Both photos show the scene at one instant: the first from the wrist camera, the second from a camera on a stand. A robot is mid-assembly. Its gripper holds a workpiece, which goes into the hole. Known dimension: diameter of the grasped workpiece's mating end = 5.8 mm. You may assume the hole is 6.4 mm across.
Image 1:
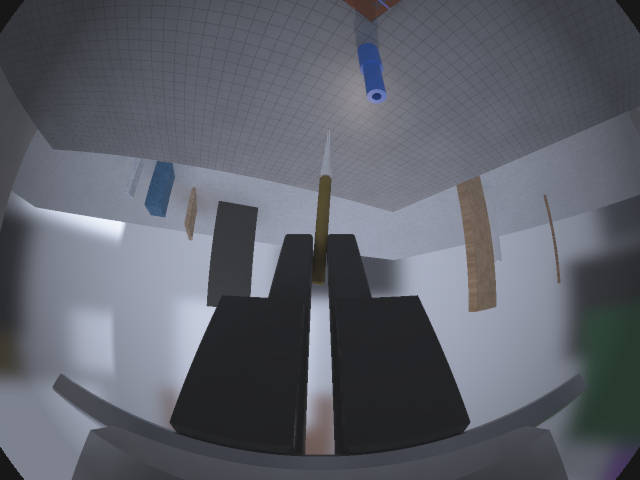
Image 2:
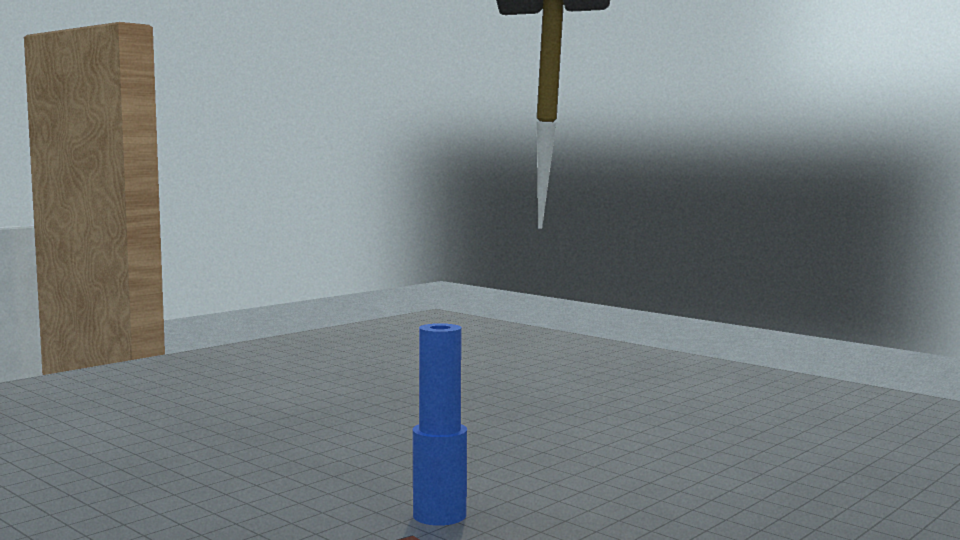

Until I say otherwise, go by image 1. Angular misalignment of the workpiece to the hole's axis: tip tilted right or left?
Right

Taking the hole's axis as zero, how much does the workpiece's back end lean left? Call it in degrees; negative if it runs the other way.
2

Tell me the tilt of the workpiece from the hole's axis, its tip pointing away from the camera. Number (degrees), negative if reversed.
1

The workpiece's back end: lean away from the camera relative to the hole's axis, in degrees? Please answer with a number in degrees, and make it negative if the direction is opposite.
-1

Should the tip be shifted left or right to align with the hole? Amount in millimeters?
Right, 30 mm

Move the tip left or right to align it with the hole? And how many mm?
Right, 30 mm

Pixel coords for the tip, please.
(329, 130)

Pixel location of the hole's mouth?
(376, 96)

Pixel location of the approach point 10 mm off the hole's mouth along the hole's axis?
(378, 106)

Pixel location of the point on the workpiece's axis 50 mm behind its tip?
(323, 211)

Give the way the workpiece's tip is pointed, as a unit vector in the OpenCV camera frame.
[0.07, -0.97, 0.25]

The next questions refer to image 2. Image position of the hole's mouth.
(440, 327)

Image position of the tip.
(540, 228)

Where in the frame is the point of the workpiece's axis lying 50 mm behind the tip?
(550, 55)

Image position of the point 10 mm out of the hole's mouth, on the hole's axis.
(440, 295)

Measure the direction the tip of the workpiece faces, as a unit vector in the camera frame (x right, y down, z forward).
[-0.05, 0.99, 0.16]

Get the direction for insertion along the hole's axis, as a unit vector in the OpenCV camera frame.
[-0.01, 0.99, 0.14]

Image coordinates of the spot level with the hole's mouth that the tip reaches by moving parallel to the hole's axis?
(538, 332)

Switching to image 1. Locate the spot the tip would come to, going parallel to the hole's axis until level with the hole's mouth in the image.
(329, 95)

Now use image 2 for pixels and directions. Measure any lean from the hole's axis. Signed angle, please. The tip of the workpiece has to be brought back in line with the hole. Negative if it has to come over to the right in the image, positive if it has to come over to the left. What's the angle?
-2°

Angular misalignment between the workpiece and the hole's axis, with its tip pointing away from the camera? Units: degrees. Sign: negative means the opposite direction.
1
